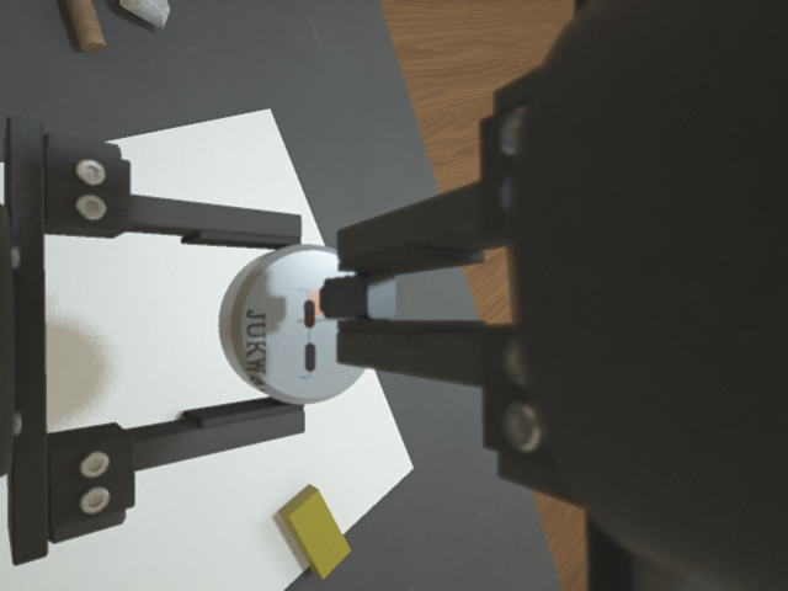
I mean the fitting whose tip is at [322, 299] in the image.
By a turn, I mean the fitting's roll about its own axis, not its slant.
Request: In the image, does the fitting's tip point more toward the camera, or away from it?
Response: Away
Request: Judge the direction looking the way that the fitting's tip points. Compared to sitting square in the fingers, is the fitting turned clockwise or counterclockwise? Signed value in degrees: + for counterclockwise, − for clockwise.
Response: 0
